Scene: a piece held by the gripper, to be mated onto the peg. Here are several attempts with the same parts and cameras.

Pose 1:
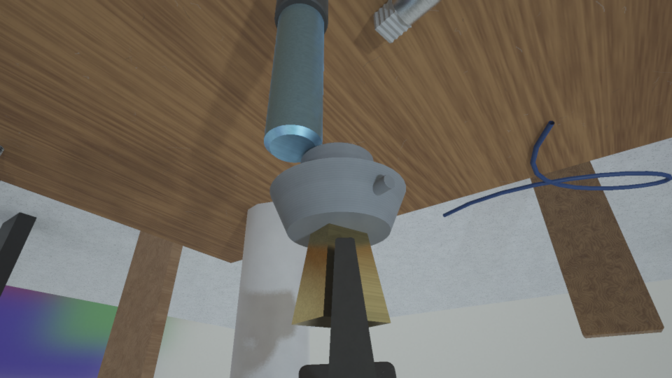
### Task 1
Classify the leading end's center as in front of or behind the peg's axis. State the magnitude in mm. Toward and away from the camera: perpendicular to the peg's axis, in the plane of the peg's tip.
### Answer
6.2 mm behind
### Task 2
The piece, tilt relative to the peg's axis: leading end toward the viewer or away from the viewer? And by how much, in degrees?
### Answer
2° toward
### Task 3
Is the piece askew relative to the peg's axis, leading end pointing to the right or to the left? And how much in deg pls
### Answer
1° left
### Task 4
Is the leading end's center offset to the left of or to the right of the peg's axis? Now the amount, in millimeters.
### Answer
14.6 mm right
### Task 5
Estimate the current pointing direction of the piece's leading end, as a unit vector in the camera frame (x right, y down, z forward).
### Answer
[-0.02, -0.88, 0.48]

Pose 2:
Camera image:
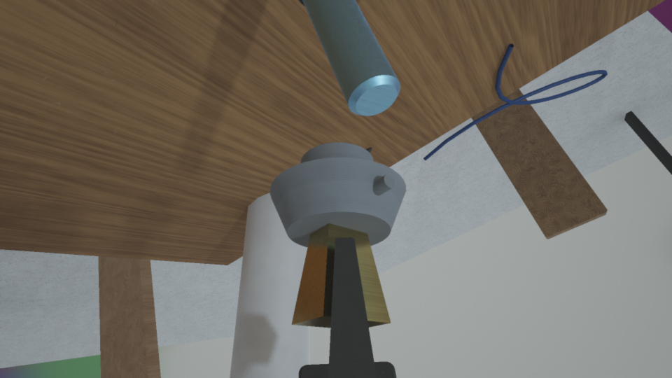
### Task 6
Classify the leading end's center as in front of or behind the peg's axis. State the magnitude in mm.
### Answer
3.1 mm behind
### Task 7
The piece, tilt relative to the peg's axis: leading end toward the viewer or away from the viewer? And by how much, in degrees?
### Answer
6° away
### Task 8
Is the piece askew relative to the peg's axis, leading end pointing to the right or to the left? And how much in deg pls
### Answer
16° right
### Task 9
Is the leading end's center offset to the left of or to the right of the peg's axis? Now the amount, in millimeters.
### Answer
20.5 mm left
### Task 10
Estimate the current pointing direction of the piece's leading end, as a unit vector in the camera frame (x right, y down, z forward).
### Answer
[-0.02, -0.88, 0.48]

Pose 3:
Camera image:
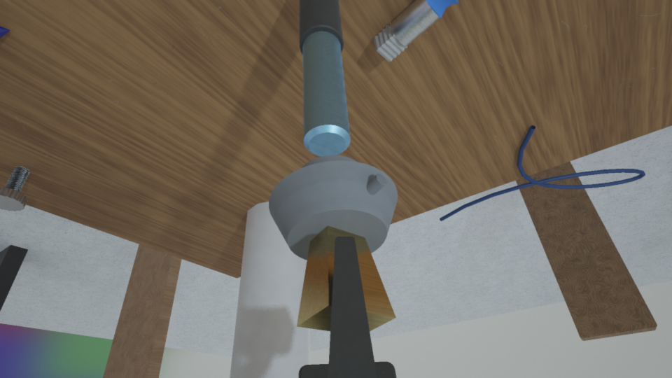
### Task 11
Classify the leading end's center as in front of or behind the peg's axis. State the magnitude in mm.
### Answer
4.9 mm in front
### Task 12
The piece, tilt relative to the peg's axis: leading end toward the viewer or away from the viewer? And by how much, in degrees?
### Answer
5° away
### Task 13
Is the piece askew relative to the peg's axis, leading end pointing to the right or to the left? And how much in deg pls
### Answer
2° left
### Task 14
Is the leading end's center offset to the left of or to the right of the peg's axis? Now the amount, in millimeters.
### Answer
0.6 mm right
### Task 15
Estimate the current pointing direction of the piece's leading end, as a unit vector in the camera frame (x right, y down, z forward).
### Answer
[-0.09, -0.77, 0.63]

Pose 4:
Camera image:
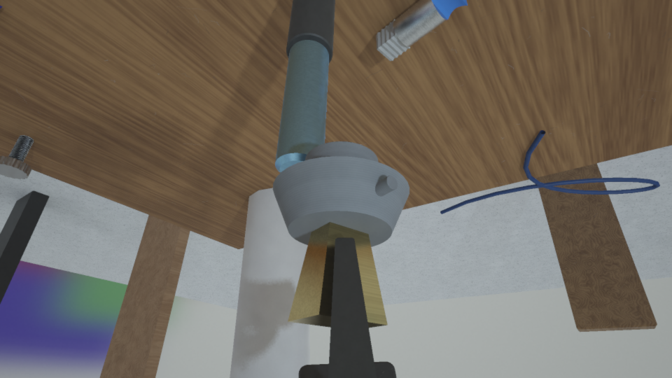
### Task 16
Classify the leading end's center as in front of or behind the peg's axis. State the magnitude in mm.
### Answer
18.8 mm in front
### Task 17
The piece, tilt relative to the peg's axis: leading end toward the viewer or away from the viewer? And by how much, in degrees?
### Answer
0°
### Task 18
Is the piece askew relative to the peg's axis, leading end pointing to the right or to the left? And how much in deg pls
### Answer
0°
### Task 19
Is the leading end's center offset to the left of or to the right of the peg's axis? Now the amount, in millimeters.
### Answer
15.2 mm right
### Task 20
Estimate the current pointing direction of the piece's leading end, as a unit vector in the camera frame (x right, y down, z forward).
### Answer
[0.03, -0.88, 0.48]

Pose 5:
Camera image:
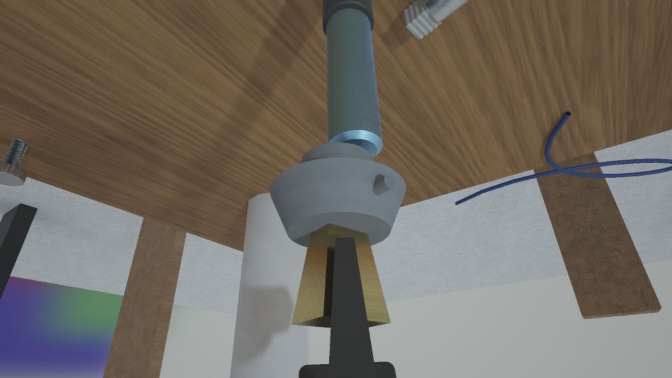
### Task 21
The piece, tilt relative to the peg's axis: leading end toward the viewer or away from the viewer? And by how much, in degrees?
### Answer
0°
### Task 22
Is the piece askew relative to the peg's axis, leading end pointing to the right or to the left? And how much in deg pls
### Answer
0°
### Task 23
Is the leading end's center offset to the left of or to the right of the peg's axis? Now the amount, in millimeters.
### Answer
6.4 mm left
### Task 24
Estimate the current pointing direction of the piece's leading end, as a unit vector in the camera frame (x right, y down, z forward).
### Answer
[-0.02, -0.88, 0.48]

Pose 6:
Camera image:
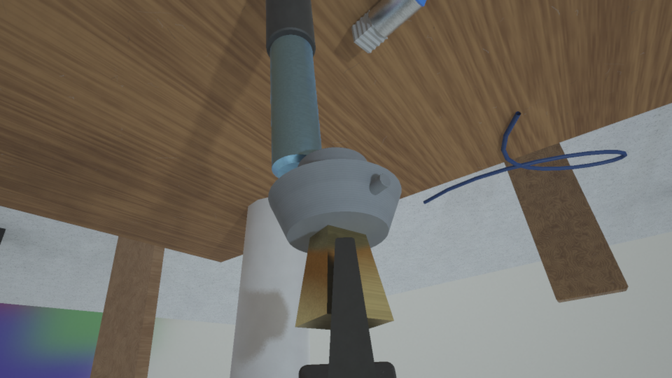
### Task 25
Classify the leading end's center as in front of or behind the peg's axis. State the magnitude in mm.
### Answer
6.7 mm in front
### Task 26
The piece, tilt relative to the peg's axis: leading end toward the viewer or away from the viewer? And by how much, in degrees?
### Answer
4° away
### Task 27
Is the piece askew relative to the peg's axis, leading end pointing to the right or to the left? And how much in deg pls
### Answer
2° right
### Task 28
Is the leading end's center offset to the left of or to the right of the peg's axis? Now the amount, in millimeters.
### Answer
12.4 mm right
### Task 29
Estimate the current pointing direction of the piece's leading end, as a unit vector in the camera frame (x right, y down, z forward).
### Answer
[-0.06, -0.85, 0.53]

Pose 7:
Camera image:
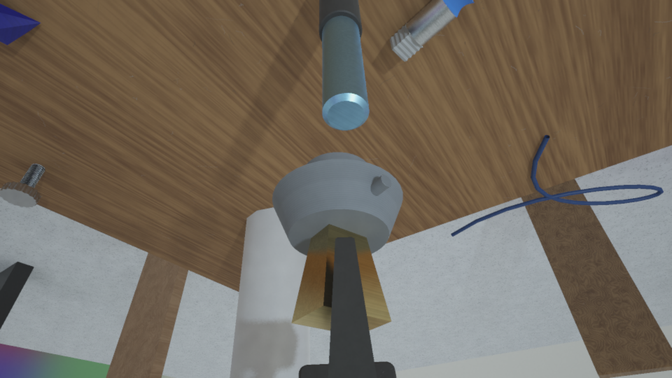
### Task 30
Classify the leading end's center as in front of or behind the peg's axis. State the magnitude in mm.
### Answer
2.7 mm behind
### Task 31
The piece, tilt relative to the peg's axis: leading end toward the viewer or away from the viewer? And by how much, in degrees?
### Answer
1° toward
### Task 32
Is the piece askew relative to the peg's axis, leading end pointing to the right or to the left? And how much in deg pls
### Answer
0°
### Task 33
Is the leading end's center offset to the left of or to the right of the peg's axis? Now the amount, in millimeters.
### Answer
4.5 mm left
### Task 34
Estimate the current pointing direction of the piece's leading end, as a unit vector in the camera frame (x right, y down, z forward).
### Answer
[-0.02, -0.79, 0.61]

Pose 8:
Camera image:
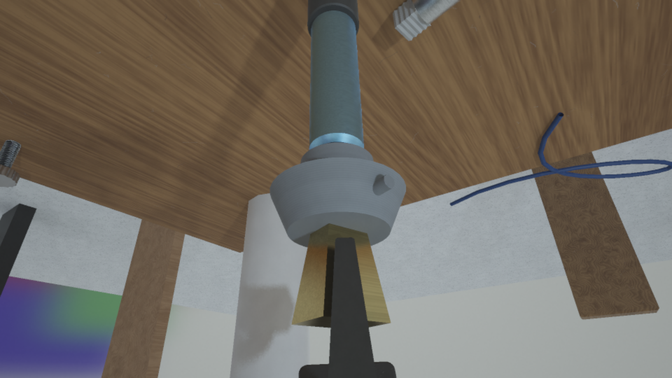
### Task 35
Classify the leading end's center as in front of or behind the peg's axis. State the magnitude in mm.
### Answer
0.0 mm
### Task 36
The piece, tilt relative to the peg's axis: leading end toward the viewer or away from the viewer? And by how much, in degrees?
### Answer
0°
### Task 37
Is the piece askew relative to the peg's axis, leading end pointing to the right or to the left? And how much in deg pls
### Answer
0°
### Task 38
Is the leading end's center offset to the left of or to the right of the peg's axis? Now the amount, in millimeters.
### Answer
0.0 mm
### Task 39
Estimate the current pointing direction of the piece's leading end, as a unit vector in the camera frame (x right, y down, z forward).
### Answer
[-0.02, -0.88, 0.48]
